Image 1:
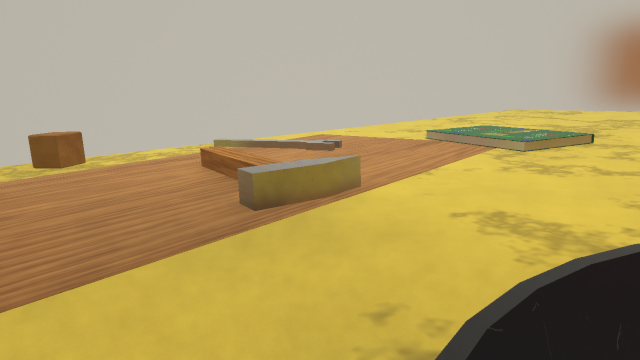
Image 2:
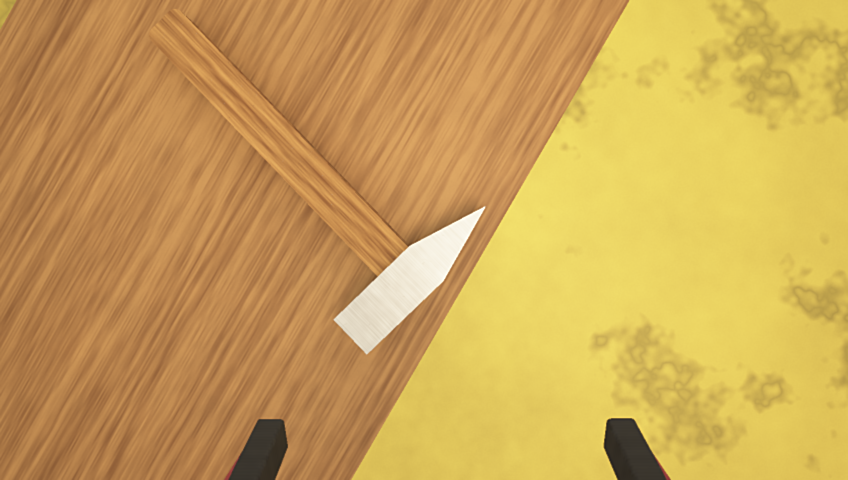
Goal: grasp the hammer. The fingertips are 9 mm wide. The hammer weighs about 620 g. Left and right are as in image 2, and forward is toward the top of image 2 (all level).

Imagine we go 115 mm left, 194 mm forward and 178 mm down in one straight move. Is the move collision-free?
No
